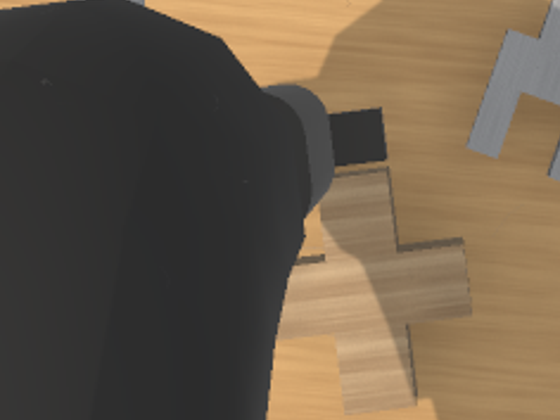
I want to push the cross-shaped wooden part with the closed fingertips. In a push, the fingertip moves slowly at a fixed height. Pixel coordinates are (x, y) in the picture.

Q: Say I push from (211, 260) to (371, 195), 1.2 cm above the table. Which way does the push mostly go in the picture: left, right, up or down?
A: right

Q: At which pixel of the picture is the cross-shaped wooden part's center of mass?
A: (367, 288)

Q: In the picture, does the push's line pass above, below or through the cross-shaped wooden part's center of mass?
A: Above it

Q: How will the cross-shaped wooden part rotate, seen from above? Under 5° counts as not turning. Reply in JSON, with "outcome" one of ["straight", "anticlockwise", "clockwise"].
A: {"outcome": "clockwise"}
